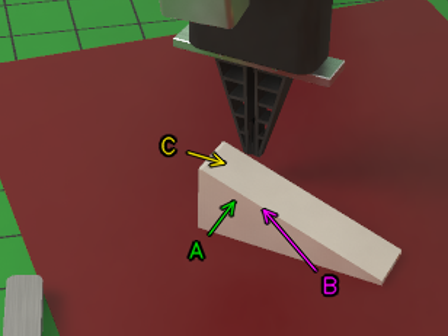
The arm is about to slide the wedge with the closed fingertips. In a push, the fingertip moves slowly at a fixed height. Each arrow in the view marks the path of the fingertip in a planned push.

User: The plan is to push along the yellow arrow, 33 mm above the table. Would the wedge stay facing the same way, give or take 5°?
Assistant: Yes.
